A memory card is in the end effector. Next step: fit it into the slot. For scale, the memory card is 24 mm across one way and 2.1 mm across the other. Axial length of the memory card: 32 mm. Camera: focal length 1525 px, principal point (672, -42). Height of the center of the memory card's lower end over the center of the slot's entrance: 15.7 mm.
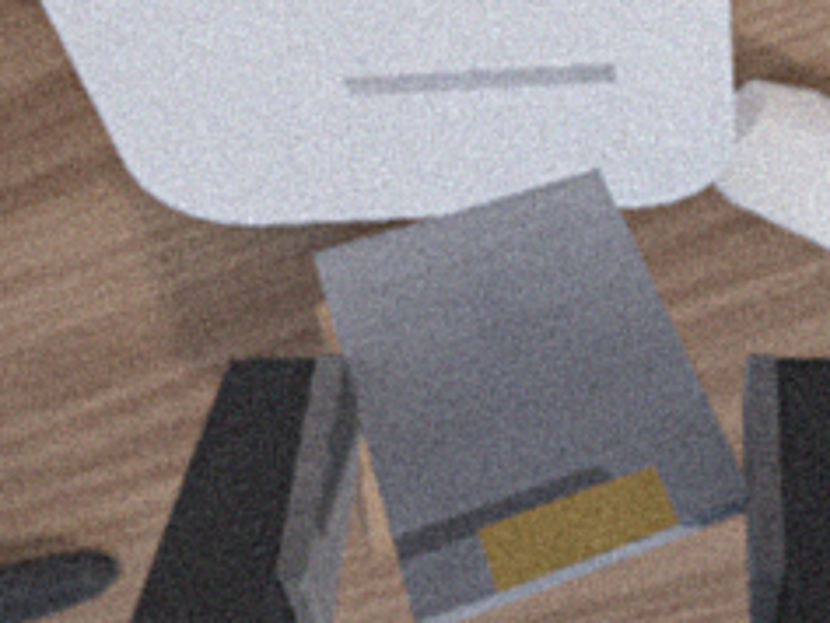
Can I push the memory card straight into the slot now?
No. Tilt the memory card's back end 21° left and 6° to the far side, pivoting on its leading end. Roll it 4° counterclockwise, as seen from its back end. Shift the memory card 0.9 mm to the far side. Then slide it straight in.
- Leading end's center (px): (460, 216)
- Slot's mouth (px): (479, 80)
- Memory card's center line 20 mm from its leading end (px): (535, 418)
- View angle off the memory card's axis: 51°
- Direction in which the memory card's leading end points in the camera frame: [-0.37, -0.62, 0.69]
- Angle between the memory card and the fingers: 22°
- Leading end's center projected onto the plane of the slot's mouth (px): (478, 73)
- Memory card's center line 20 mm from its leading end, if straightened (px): (433, 440)
